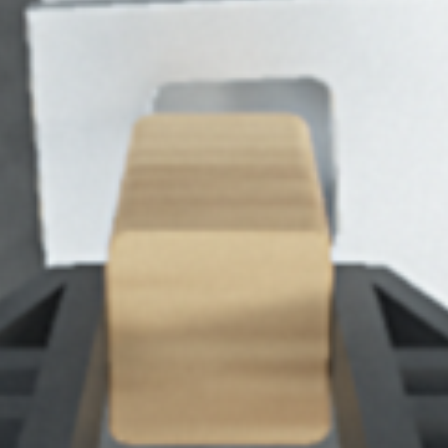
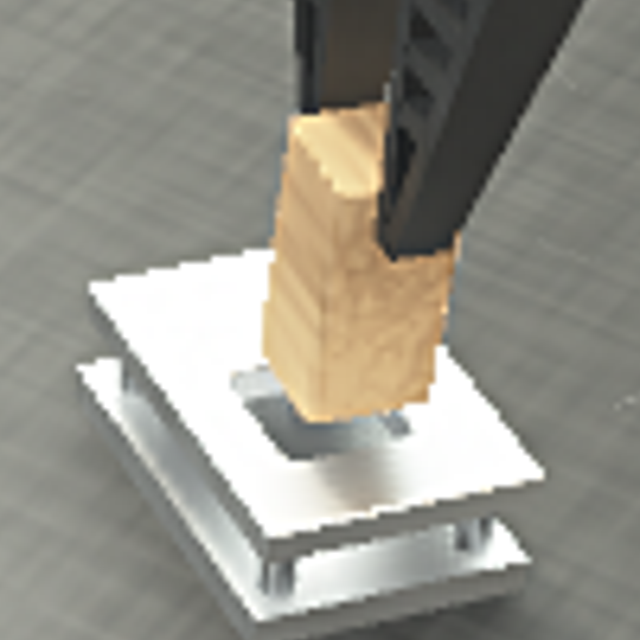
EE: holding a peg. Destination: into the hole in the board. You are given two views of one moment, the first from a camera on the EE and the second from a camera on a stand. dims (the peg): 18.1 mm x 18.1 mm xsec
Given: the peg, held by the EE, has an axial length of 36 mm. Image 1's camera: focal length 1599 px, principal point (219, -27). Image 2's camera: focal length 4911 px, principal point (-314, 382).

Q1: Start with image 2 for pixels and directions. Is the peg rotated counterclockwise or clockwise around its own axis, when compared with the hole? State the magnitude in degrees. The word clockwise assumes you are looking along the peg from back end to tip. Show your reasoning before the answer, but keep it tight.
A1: Across its tip, its midline runs from (279, 384) to (406, 363)
Matched to the hole, that would run from (281, 387) to (404, 361)
So it's rolled about 3° clockwise
=> clockwise, 3 deg
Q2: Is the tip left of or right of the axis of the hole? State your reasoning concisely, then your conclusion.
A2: Tip at (343, 374), hole at (320, 404)
Gap along the axis ≈ 7.0 mm
Pushed straight in, it lands at (336, 415)
Its miss has a component of 17.4 px right
Scale that way ≈ 7.64 px/mm
Offset = 17.4 / 7.64 = 2.3 mm
=> right
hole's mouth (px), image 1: (245, 169)
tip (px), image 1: (219, 199)
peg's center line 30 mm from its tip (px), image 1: (219, 309)
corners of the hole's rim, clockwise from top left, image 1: (149, 86), (331, 77), (338, 251), (160, 260)
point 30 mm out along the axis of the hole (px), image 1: (250, 268)
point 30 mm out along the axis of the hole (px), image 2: (350, 221)
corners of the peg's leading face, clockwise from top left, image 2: (252, 343), (377, 322), (435, 404), (307, 427)
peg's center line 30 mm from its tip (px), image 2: (373, 188)
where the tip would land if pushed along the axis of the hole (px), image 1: (219, 178)
